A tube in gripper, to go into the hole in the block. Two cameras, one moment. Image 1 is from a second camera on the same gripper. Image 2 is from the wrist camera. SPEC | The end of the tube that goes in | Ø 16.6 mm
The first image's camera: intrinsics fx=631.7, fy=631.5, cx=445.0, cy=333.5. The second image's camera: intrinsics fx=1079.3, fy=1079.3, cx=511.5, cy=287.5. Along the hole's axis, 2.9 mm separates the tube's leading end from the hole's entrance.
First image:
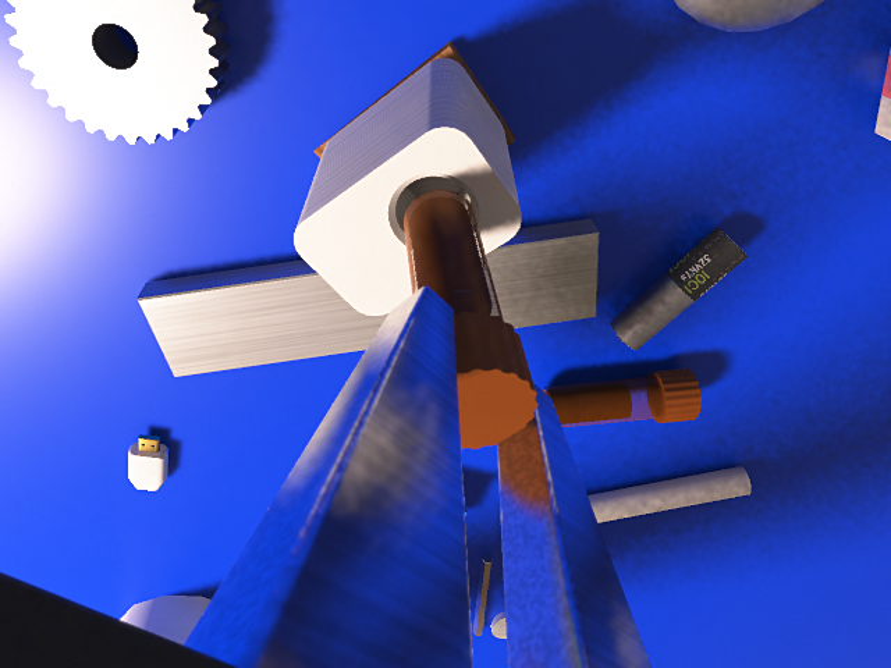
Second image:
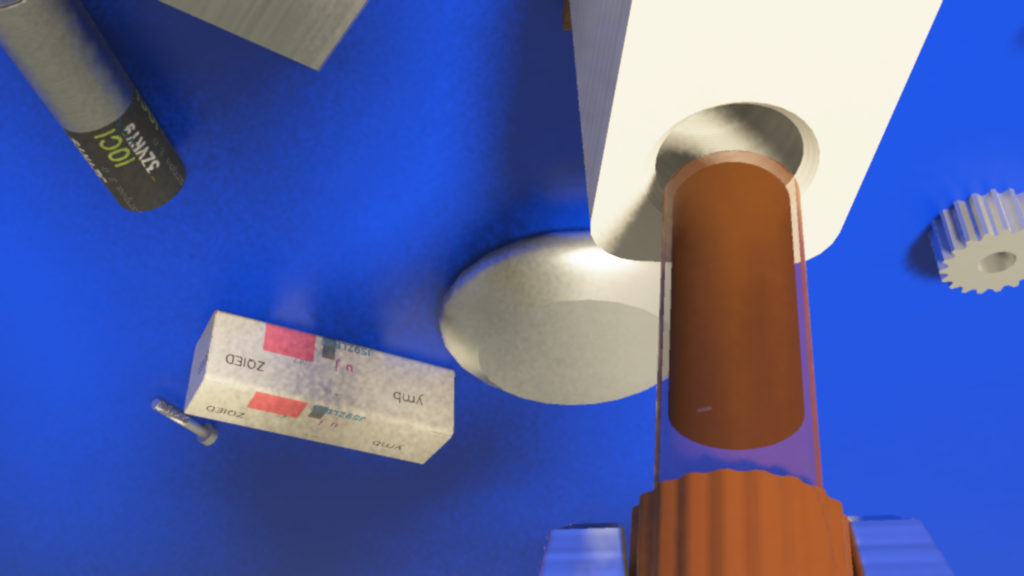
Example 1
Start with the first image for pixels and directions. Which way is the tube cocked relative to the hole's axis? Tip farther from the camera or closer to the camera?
closer
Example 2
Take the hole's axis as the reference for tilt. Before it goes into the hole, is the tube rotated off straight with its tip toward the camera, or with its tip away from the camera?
It's rotated with its tip toward the camera.
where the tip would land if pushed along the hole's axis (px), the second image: (727,177)
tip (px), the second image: (730,194)
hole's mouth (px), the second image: (730,169)
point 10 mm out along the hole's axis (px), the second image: (743,227)
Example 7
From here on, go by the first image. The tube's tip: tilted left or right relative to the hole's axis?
left
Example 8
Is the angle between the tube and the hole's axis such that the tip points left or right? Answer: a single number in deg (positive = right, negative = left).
-6.3
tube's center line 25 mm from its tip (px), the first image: (452,286)
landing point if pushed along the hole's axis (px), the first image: (439,212)
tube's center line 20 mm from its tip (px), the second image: (733,323)
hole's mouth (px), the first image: (433,215)
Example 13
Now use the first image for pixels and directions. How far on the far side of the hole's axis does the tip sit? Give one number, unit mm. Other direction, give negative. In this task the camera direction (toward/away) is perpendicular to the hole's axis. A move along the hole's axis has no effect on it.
-0.7
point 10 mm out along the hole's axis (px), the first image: (433,237)
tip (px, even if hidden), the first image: (438,219)
